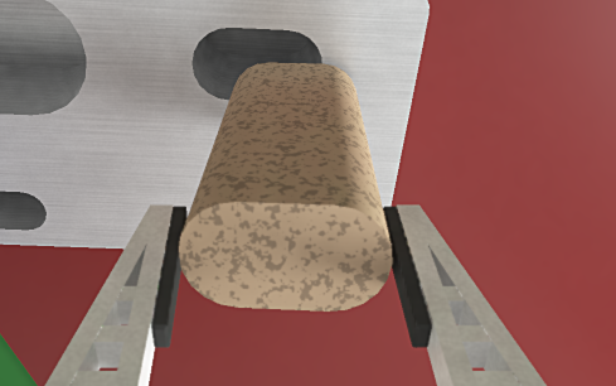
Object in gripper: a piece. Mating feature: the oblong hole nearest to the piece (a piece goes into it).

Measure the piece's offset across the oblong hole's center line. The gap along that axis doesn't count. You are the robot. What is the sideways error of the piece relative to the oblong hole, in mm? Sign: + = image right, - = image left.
+9.9 mm

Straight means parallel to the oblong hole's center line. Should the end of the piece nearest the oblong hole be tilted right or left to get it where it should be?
left

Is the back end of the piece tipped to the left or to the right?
left

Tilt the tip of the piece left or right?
Left

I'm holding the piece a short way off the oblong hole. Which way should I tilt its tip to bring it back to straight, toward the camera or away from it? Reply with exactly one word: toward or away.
toward

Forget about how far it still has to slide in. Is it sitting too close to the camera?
No

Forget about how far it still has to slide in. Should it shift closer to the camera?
Yes

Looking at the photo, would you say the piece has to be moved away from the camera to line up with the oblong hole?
No

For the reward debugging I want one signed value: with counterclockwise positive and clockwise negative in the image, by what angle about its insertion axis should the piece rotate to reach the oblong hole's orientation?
-3°

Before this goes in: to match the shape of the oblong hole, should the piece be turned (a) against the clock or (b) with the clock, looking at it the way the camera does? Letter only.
b
